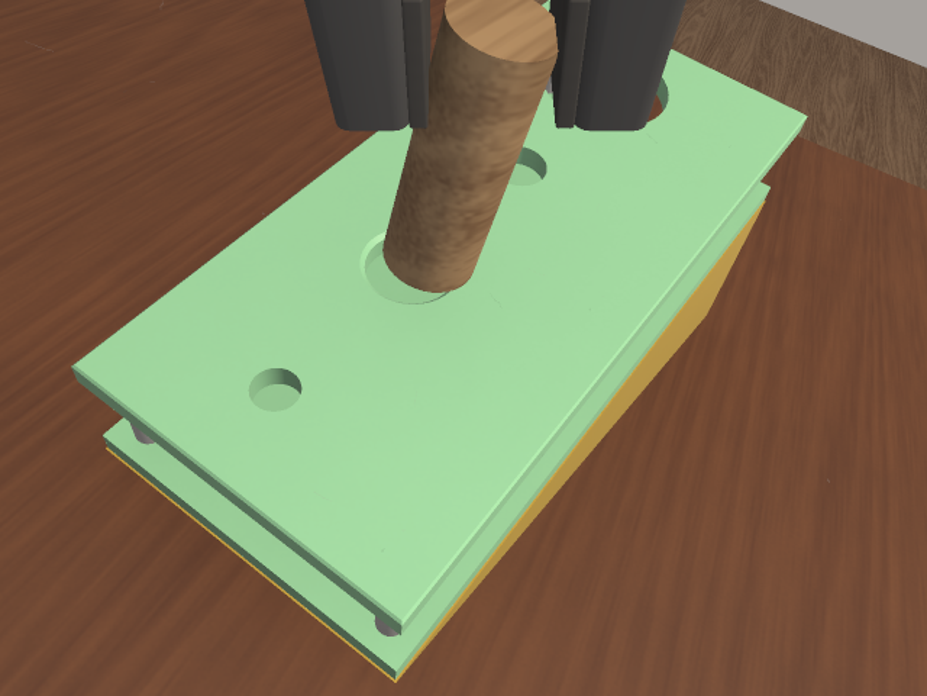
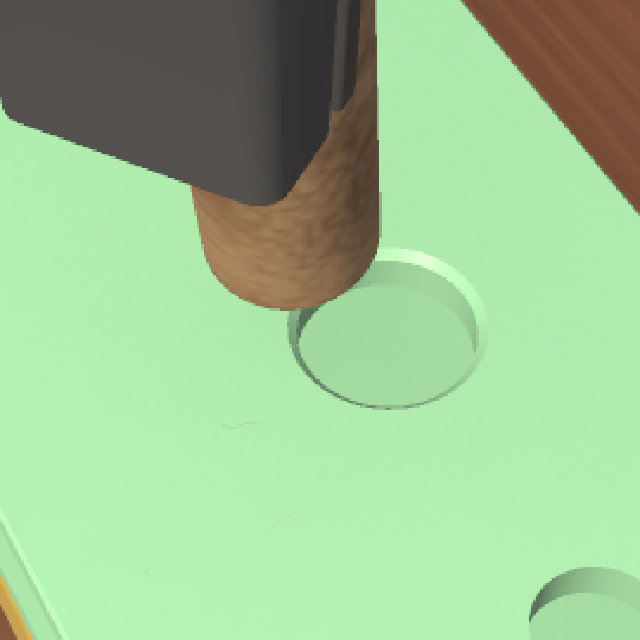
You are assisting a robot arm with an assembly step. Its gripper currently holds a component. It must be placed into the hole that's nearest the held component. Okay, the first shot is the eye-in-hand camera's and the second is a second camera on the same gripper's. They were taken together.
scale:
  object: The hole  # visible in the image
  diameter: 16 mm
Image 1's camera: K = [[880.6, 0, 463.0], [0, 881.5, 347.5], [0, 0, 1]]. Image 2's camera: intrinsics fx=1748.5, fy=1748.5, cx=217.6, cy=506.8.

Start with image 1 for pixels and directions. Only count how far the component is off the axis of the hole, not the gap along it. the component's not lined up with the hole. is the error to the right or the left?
to the right
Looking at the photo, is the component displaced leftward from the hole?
No
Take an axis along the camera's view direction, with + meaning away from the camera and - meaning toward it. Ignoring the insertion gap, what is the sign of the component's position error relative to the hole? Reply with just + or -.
-
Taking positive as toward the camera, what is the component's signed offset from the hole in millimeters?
+8.0 mm
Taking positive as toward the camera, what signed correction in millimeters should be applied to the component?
-8.0 mm
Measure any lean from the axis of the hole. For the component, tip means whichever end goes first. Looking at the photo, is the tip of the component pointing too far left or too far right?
It's pointing too far left.
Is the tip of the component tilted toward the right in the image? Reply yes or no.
no
